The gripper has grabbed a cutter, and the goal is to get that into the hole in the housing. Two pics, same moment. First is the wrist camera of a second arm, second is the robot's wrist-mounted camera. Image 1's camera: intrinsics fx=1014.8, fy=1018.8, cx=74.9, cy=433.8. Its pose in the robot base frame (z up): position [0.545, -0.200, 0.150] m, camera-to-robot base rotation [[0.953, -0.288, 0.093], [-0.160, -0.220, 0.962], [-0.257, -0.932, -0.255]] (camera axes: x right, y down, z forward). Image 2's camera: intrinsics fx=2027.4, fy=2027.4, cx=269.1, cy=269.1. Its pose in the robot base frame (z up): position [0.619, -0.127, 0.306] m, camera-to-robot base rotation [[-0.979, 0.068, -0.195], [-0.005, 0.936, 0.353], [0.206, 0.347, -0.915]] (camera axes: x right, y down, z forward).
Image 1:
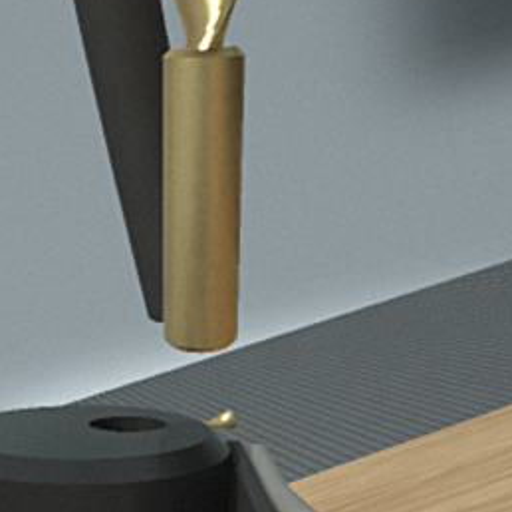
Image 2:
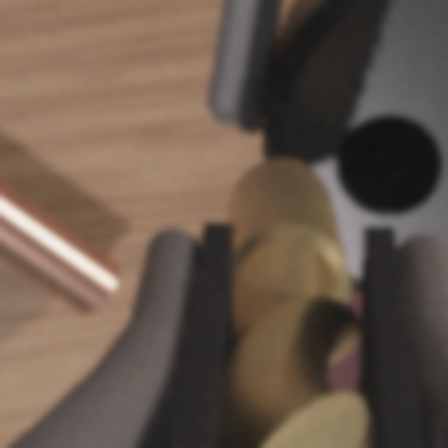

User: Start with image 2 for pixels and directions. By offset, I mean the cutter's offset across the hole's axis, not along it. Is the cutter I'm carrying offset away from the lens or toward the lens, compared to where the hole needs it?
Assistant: It's offset away from the lens.
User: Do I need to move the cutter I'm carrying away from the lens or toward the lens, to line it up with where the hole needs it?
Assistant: I need to move it toward the lens.
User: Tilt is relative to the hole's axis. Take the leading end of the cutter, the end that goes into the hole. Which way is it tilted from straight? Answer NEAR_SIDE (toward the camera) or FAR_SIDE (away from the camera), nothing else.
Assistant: FAR_SIDE
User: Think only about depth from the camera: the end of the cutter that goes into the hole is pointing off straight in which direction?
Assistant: Away from the camera
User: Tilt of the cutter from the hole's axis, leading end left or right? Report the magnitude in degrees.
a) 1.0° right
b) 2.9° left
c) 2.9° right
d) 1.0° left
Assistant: b
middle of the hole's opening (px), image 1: [127, 423]
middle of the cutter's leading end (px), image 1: [200, 343]
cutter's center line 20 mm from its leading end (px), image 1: [202, 199]
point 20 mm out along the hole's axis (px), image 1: [128, 279]
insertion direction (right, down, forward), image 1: [0.01, 0.98, 0.21]
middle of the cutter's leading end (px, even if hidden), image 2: [280, 208]
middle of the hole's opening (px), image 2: [389, 165]
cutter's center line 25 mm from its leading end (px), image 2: [284, 257]
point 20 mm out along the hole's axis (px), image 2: [389, 233]
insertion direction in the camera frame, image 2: [0.05, -0.36, 0.93]
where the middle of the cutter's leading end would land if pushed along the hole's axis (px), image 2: [285, 173]
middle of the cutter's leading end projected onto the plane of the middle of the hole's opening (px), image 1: [198, 419]
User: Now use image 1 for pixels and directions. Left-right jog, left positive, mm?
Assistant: 10.1 mm
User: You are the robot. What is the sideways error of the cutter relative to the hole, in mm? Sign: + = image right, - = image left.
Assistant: +10.1 mm
